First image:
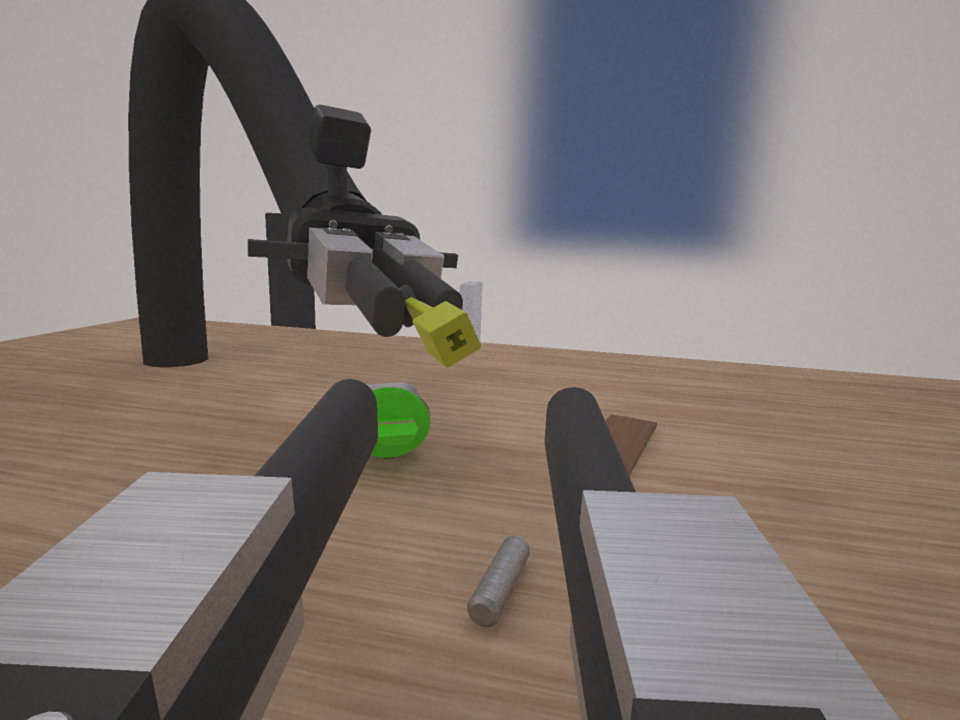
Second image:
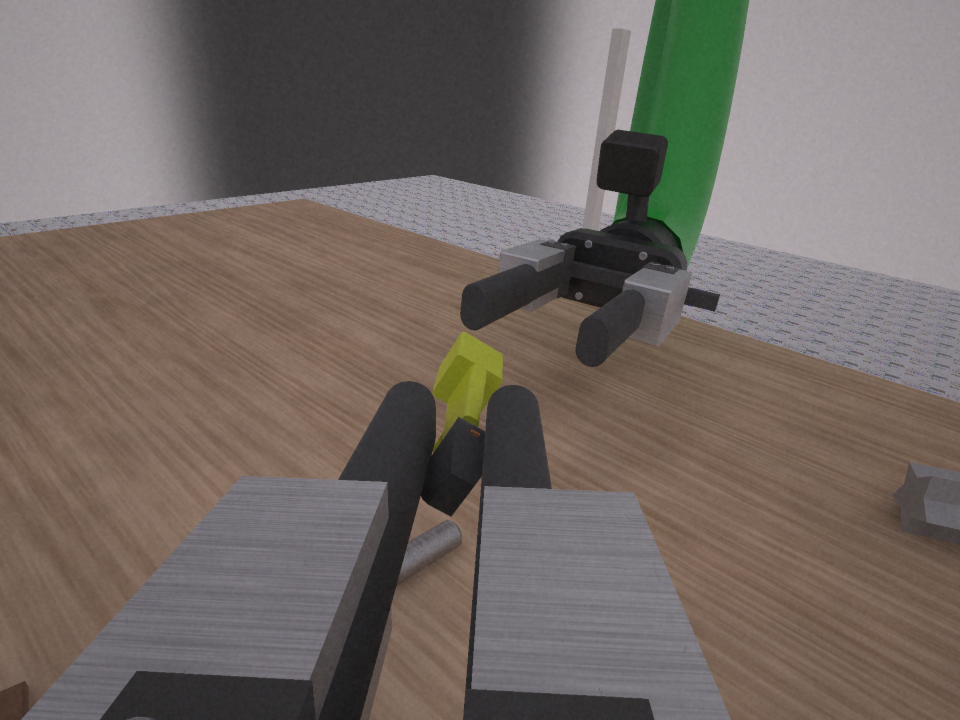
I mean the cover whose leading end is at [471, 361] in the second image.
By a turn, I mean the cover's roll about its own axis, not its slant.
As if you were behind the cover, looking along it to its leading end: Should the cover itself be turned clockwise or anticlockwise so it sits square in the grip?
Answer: Anticlockwise

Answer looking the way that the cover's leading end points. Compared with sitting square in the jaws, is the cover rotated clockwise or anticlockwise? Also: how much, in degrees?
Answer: Clockwise, 31°

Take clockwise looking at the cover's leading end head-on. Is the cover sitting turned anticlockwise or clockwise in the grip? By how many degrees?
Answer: Anticlockwise, 31°

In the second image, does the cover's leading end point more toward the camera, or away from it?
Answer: Away
